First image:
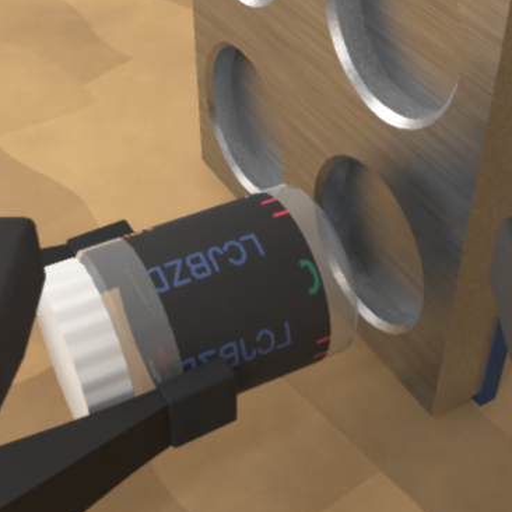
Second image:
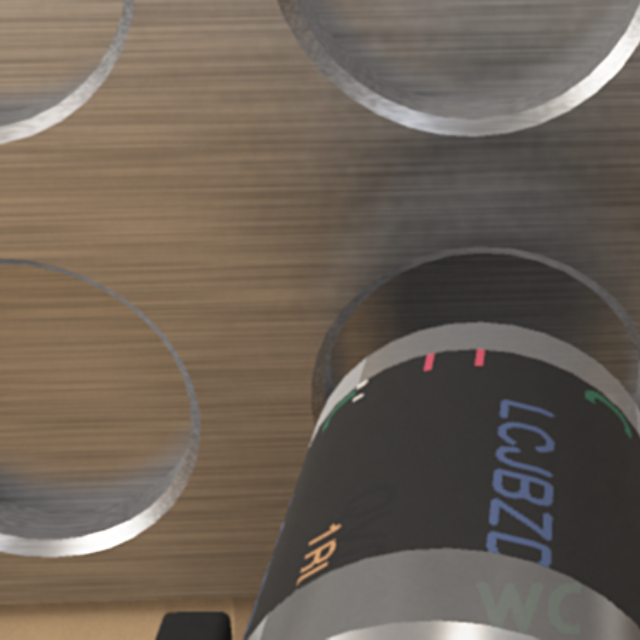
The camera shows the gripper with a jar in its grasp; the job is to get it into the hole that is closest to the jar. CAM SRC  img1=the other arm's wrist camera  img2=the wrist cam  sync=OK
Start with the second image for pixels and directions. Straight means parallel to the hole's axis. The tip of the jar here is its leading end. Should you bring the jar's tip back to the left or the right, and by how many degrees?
The left, 3°
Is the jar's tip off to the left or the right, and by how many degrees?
The right, 3°
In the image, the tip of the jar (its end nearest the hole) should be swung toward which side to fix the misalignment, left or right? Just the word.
left
